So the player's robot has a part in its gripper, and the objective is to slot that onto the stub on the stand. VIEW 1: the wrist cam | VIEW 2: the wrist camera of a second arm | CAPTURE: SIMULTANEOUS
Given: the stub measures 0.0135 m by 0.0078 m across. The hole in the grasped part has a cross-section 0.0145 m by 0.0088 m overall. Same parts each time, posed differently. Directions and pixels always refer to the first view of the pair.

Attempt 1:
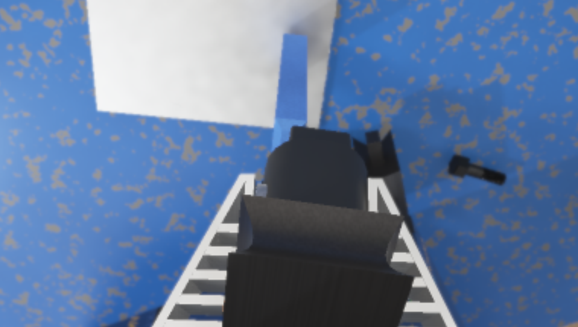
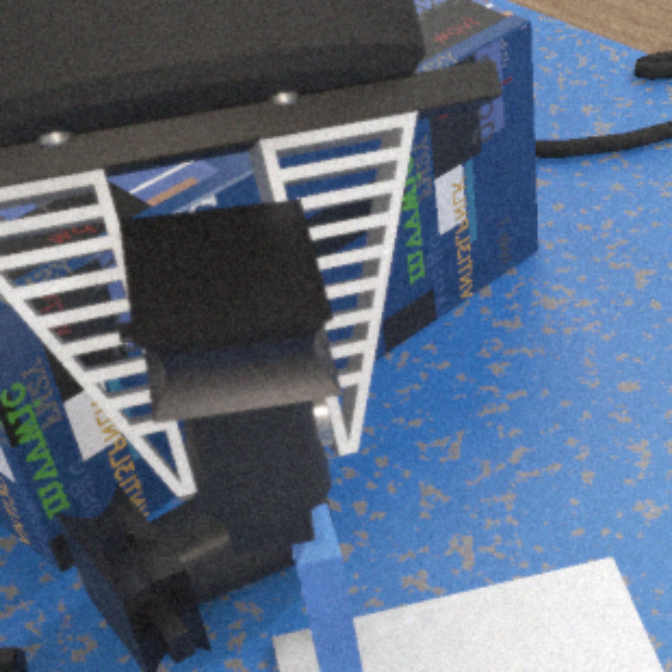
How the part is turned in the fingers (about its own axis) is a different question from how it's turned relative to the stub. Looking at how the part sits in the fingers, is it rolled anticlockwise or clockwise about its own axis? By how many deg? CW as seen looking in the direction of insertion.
Clockwise, 6°
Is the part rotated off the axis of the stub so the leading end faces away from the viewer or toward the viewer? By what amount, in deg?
0°
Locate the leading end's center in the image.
[315, 164]
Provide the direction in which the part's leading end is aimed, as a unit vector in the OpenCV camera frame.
[0.04, -0.55, 0.84]
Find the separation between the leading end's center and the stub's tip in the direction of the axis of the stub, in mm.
6.2 mm

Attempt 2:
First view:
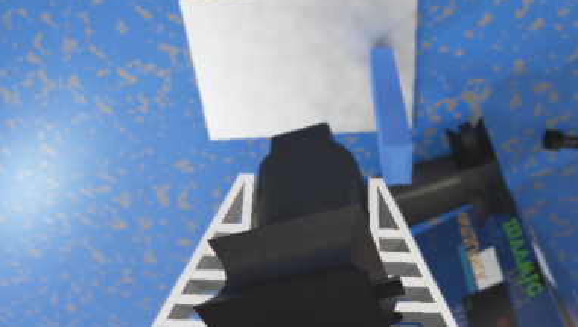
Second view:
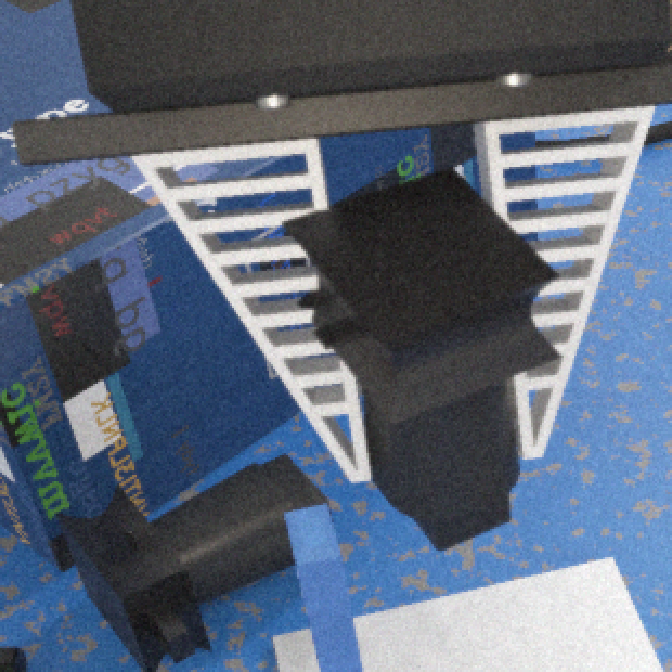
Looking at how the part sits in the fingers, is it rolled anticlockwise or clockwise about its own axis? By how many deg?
Anticlockwise, 21°
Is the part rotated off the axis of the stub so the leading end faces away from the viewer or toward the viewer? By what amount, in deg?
0°
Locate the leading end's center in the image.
[311, 161]
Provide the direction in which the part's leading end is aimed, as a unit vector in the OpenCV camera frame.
[0.02, -0.62, 0.79]
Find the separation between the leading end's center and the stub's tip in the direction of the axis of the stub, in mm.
16.0 mm

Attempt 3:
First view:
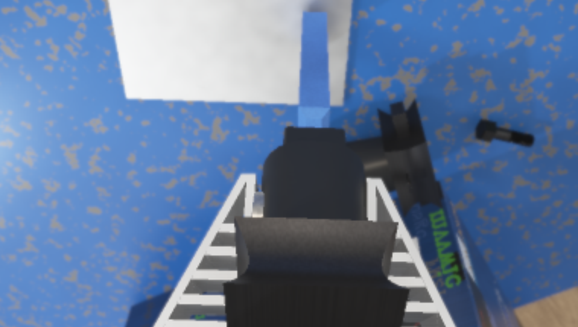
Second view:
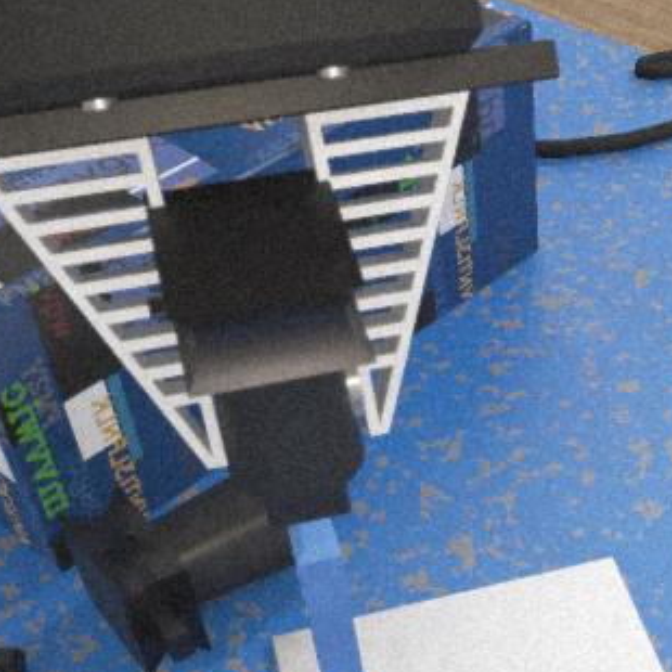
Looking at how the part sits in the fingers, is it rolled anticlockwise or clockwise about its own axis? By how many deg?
0°
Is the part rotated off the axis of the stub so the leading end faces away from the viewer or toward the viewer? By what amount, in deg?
0°
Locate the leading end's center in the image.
[313, 161]
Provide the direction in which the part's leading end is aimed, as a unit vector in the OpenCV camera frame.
[0.02, -0.62, 0.79]
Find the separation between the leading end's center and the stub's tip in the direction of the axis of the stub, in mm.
10.7 mm

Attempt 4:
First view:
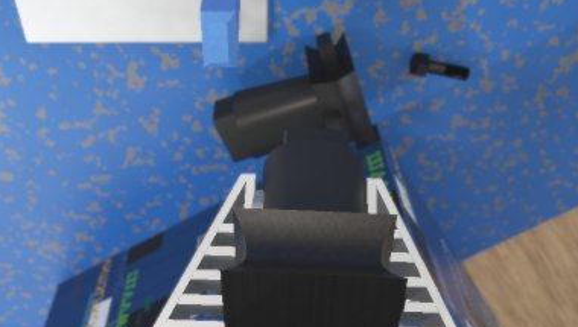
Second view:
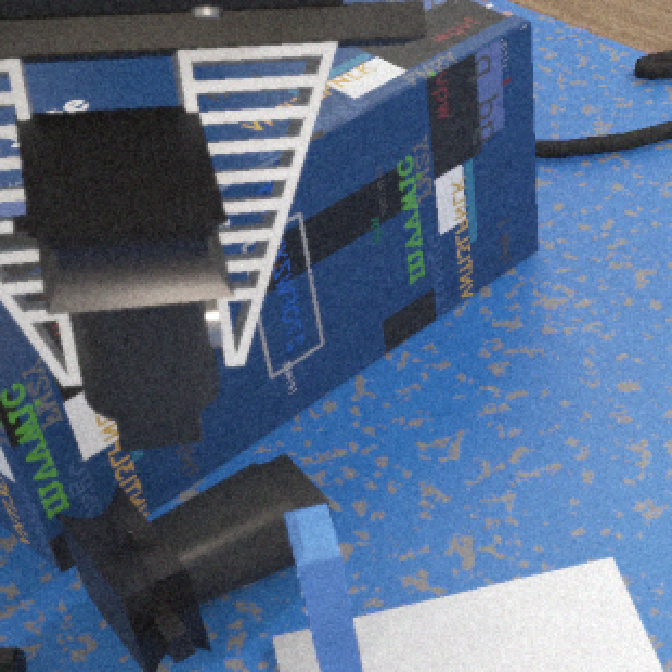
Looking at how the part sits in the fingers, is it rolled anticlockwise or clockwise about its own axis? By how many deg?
0°
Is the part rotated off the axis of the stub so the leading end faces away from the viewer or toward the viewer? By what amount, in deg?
Away, 3°
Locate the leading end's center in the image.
[313, 162]
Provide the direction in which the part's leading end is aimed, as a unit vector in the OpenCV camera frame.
[0.03, -0.58, 0.81]
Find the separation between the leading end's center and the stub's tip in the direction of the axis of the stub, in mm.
12.6 mm

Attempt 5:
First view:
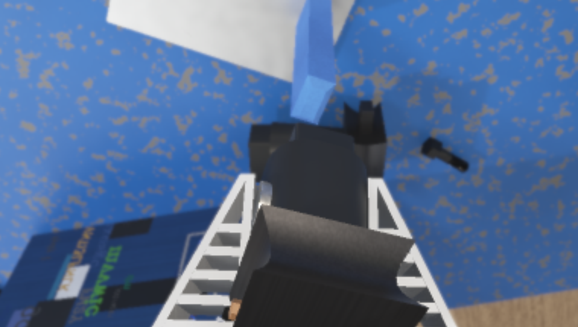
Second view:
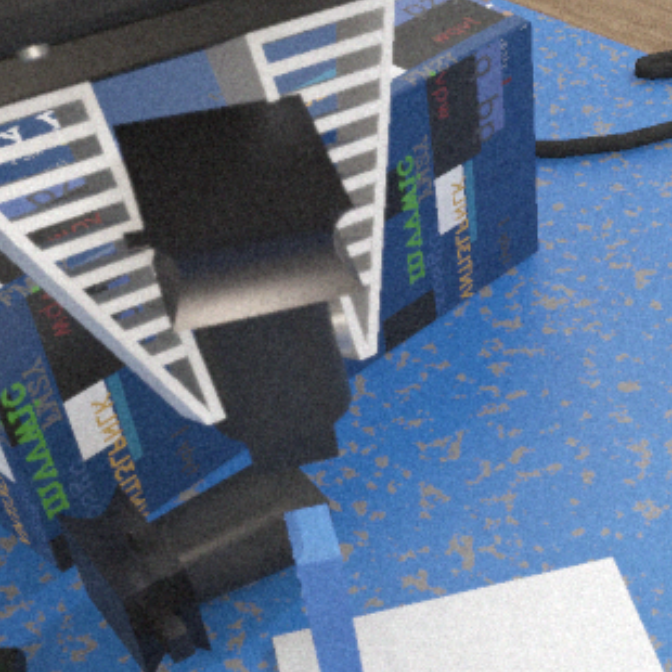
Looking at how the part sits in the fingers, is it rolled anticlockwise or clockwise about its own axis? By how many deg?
Clockwise, 15°
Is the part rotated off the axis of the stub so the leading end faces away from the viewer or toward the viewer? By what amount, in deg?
0°
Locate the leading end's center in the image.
[312, 161]
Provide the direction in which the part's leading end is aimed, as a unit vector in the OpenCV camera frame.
[0.02, -0.62, 0.79]
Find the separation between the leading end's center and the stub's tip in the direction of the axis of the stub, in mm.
22.0 mm
